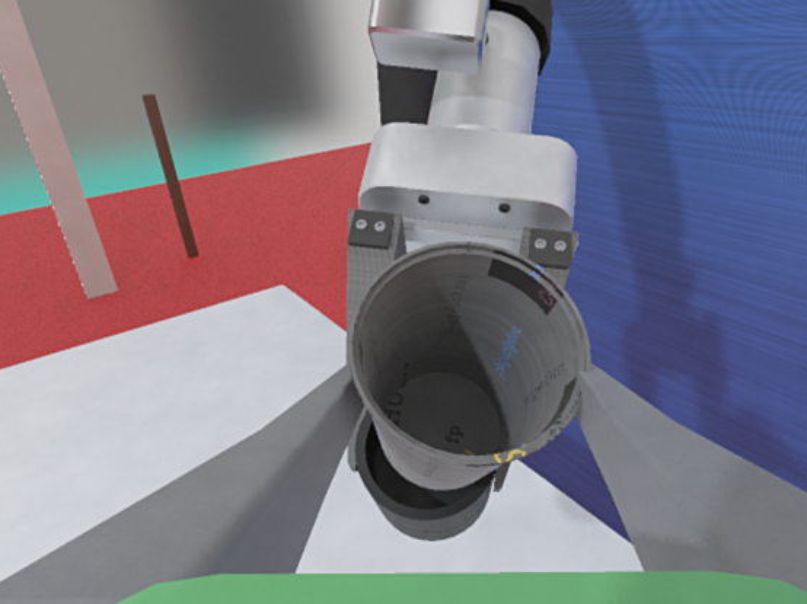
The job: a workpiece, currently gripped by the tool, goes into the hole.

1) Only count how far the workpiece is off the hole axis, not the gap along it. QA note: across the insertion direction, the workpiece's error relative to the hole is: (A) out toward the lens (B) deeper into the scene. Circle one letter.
B
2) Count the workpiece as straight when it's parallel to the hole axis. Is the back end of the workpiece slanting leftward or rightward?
It slants rightward.
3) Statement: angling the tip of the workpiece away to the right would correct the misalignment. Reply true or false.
true
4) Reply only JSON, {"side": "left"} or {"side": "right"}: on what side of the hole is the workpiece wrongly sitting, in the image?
{"side": "right"}
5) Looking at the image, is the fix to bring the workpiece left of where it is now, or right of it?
The fix is to bring it left.
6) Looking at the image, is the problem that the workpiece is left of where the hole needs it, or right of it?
It's right of it.
